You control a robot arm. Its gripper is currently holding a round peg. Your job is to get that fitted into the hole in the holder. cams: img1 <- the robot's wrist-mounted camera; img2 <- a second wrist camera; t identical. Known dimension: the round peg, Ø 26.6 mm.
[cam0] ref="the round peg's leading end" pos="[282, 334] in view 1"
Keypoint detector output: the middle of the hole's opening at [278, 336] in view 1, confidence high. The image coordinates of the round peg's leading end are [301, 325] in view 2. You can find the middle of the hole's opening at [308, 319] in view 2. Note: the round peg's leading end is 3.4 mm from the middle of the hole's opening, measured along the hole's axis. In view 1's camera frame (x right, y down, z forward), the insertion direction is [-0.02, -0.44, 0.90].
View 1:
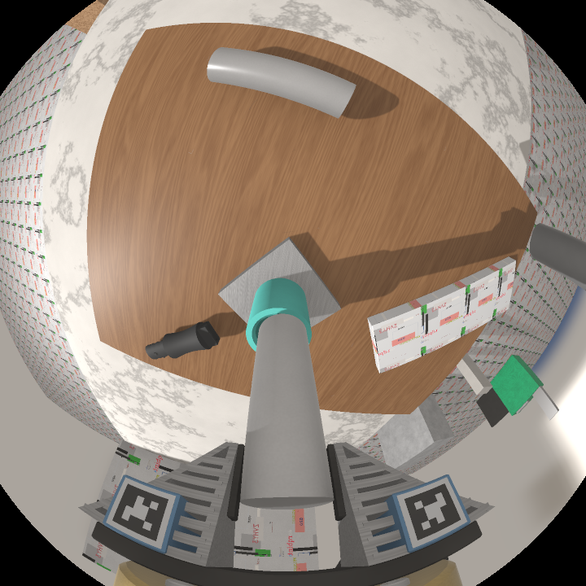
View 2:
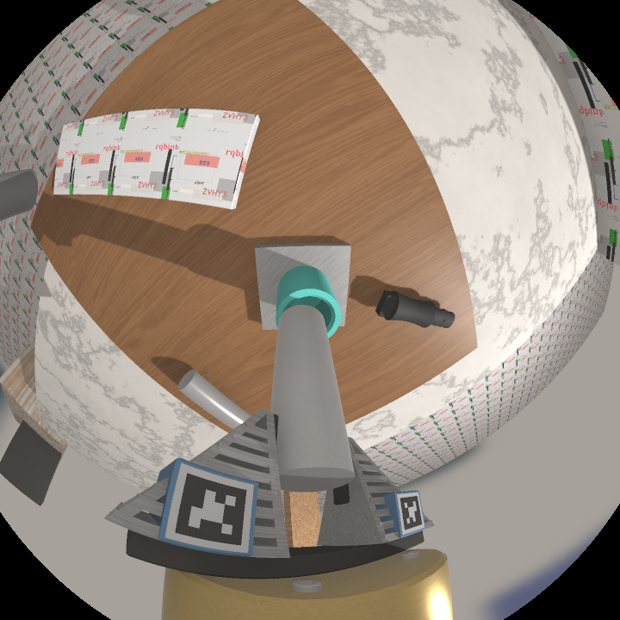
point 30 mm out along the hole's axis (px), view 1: [277, 375]
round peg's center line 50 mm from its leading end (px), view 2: [305, 393]
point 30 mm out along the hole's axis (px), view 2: [314, 352]
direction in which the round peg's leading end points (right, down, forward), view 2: [-0.05, -0.49, 0.87]
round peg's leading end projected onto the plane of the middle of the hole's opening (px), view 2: [301, 322]
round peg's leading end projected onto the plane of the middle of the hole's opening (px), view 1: [282, 330]
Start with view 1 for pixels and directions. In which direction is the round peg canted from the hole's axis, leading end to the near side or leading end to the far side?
far side
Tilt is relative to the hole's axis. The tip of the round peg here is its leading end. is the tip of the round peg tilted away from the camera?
yes
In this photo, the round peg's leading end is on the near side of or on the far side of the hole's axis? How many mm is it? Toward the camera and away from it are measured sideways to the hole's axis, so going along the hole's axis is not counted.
near side, 4.2 mm
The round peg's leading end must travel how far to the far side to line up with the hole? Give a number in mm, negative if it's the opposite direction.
4.2
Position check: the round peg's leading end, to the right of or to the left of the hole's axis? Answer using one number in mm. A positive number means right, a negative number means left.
2.2
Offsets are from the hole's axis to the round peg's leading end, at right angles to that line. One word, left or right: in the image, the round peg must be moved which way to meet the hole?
left
